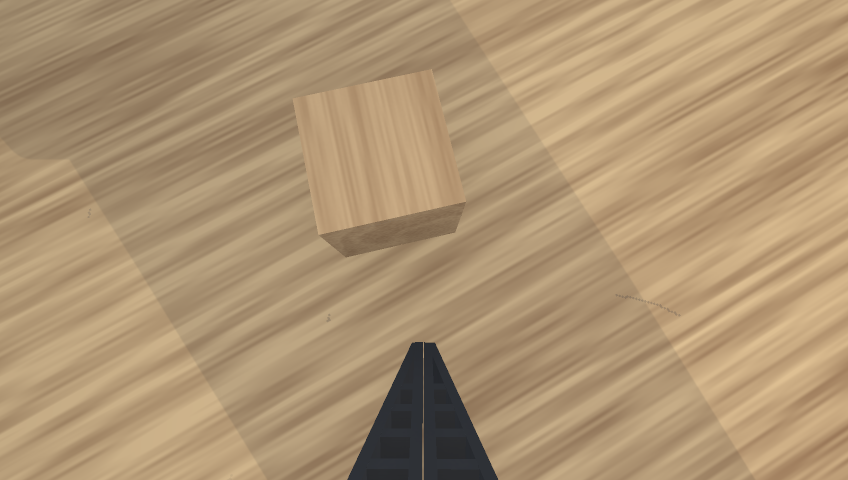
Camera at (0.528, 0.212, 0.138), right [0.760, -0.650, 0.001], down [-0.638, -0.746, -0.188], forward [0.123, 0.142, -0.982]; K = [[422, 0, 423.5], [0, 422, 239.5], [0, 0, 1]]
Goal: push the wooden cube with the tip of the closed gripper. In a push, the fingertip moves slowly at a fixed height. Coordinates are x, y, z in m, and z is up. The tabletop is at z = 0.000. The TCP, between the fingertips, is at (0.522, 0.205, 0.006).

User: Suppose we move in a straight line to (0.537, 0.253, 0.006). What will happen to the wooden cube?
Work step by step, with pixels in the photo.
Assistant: The push goes from (423, 352) to (359, 204).
In the photo, it goes mostly up.
The center of mass is at (384, 173). Projected to the push's height, it's at (387, 187).
The push's line passes left of the center of mass.
Pushing up, left of the center of mass, turns it clockwise.
Answer: It slides, and turns clockwise by about 25° (seen from above).

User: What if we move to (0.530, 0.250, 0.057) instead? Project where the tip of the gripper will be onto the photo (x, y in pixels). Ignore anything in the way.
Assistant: (307, 167)

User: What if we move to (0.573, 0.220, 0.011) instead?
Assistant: (515, 205)

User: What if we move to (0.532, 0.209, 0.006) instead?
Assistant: (437, 320)
